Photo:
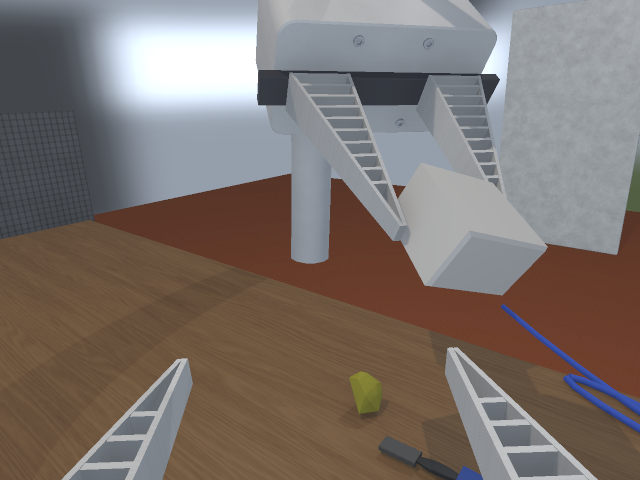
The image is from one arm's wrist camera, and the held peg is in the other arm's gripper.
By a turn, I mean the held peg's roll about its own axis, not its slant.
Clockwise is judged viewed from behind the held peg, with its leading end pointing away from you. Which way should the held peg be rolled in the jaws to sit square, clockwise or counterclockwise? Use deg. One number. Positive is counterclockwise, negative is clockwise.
-18
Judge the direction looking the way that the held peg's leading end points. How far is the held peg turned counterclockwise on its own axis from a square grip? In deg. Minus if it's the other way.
18
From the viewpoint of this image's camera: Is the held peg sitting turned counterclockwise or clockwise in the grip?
Clockwise
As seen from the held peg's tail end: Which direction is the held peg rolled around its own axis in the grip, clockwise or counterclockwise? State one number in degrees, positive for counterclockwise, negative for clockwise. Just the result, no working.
18
